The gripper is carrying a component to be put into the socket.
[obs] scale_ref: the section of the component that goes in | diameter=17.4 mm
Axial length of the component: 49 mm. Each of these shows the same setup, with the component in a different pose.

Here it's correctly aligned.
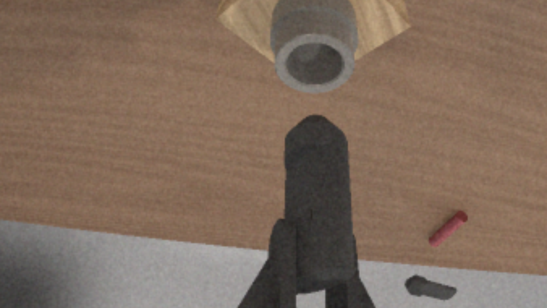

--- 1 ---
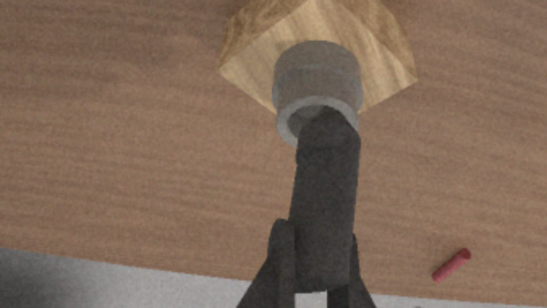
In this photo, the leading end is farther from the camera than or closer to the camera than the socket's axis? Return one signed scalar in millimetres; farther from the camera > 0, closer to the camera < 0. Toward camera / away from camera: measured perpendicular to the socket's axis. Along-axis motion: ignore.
-11
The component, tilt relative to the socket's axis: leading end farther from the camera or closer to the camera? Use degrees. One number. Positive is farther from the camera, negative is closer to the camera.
-6
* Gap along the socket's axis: 8 mm

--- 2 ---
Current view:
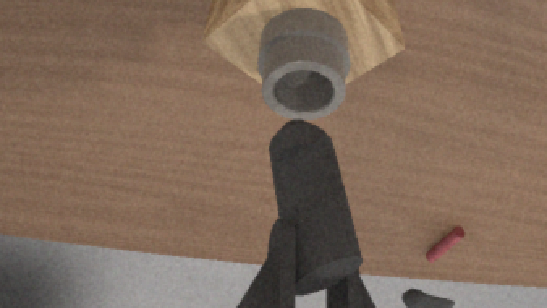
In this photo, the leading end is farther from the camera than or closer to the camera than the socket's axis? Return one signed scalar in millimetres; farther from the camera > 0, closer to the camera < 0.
1
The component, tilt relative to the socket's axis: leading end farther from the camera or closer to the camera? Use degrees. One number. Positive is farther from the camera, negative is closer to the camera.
4
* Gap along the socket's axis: 14 mm
